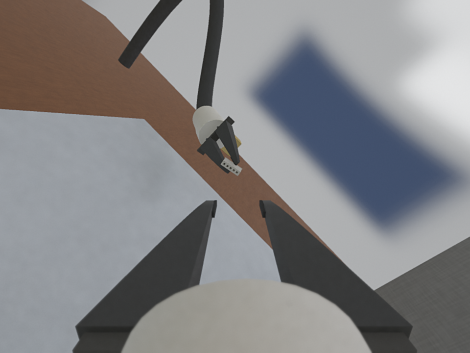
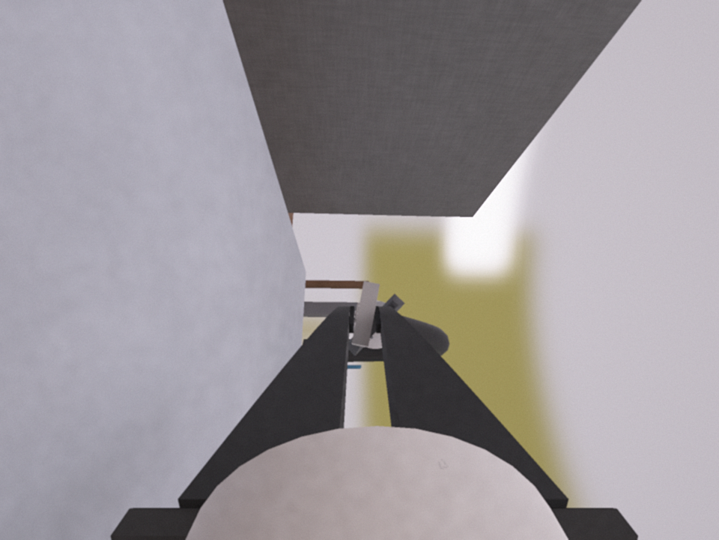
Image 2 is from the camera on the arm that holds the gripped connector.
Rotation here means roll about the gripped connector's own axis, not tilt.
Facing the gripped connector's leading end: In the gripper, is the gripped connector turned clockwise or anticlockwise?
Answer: anticlockwise

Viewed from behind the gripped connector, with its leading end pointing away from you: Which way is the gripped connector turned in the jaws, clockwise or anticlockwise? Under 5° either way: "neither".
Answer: clockwise

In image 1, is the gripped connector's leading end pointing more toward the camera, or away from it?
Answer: toward
